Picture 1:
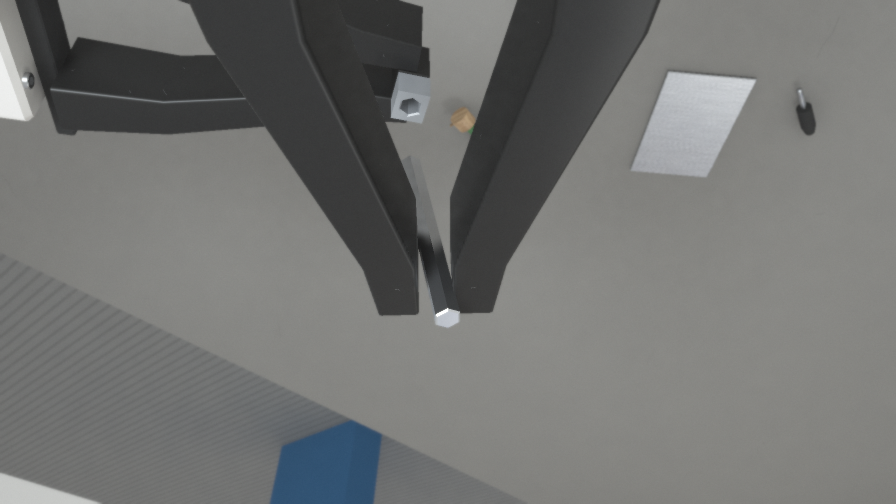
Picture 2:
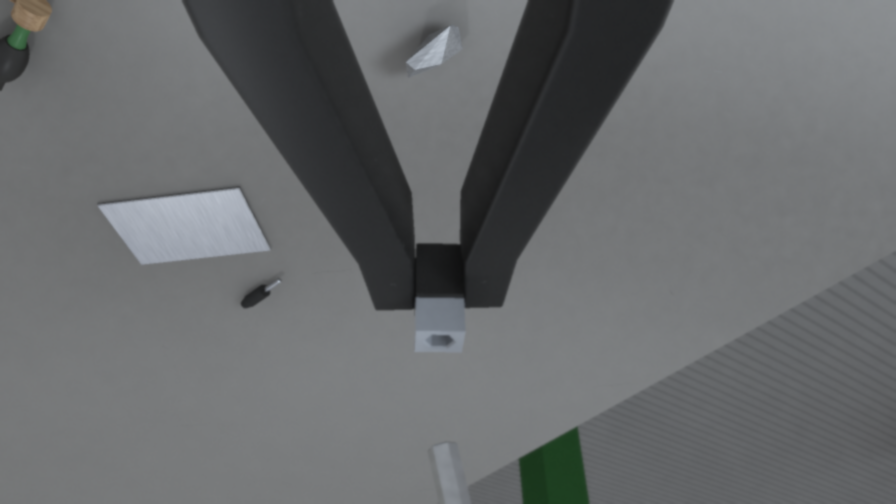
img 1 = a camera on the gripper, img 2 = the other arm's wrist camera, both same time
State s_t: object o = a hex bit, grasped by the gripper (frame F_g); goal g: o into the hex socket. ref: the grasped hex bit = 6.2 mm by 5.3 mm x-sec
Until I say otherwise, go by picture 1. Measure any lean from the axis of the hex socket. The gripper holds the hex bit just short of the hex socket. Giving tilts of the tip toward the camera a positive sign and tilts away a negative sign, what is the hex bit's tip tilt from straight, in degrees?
-11°

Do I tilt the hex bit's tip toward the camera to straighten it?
Yes.

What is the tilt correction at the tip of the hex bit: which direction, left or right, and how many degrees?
Right, 8°

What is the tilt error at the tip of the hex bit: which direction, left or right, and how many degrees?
Left, 8°

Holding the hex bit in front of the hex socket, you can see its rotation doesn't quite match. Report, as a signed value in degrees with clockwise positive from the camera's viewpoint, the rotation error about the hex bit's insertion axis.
-14 degrees

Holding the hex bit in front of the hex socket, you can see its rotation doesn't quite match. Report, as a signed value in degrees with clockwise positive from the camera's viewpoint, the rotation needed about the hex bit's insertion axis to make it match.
+14 degrees
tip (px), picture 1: [410, 163]
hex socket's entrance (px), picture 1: [410, 107]
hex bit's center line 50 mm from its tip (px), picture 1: [440, 290]
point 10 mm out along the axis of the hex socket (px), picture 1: [410, 130]
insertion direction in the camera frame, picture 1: [-0.03, -0.79, 0.61]
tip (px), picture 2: [441, 445]
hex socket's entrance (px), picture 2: [439, 341]
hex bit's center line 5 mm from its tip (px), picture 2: [447, 470]
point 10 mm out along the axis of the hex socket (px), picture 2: [440, 383]
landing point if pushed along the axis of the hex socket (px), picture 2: [439, 341]
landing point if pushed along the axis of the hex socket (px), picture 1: [410, 107]
